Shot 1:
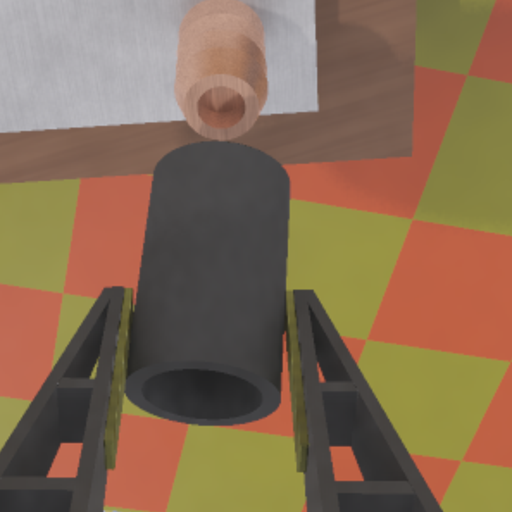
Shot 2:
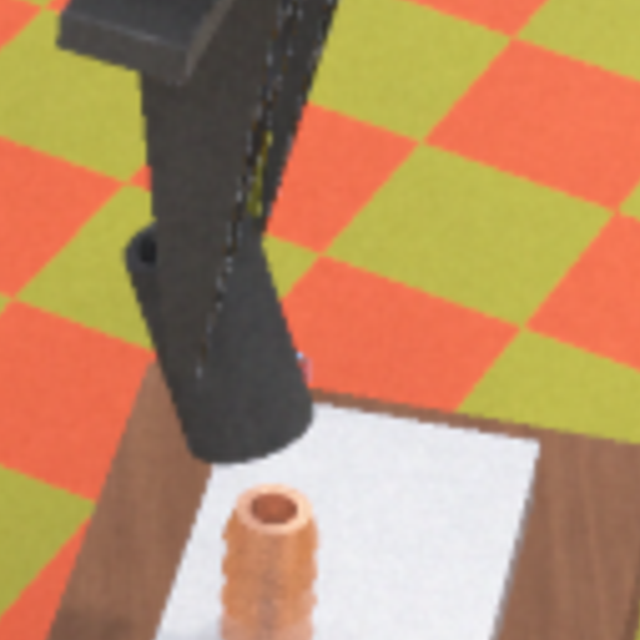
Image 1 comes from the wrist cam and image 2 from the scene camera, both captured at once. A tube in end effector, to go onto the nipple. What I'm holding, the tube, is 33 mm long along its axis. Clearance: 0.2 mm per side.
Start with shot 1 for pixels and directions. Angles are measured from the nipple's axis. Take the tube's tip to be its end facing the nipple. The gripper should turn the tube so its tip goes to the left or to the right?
So the tip goes to the left.
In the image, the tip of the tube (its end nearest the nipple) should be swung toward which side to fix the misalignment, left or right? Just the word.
left
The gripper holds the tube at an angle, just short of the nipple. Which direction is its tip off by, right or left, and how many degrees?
Right, 4 degrees
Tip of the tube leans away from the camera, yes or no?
No
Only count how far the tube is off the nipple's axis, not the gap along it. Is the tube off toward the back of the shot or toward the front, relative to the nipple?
Toward the back
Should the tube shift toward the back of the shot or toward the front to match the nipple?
Toward the front
